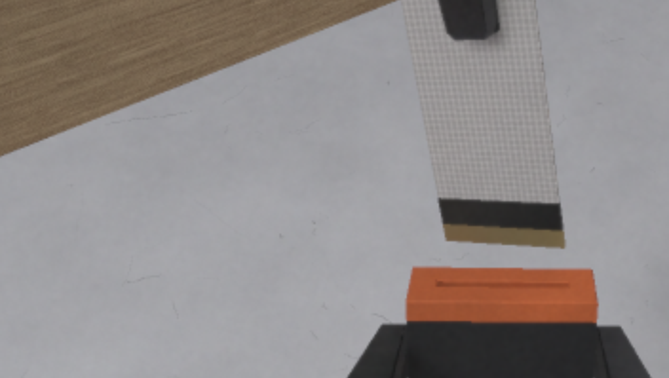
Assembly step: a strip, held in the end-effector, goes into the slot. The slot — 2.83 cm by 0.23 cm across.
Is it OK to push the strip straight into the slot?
No. Swing the strip's tail end 9 deg right and 2 deg toward the camera, pivoting on its leading end. Roll it 22 deg counterclockwise, as seen from its tail end. Shift the strip 2.7 mm away from the camera. Then guide it straight in.
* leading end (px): (504, 243)
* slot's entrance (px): (503, 283)
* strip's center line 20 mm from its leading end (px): (490, 154)
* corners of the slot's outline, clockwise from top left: (437, 280), (567, 281), (568, 287), (437, 285)
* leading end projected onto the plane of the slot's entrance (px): (503, 290)
